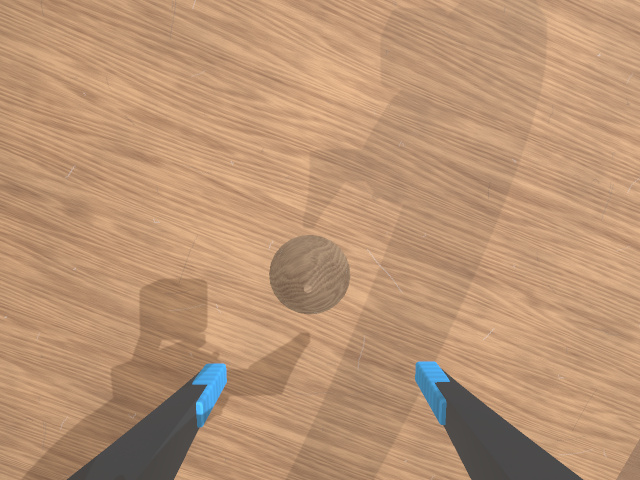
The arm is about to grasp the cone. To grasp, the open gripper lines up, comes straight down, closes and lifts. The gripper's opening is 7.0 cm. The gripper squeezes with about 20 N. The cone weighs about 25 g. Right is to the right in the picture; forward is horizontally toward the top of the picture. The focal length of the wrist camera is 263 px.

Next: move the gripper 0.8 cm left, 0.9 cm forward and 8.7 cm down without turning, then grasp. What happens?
It slips out of the fingers as they lift.
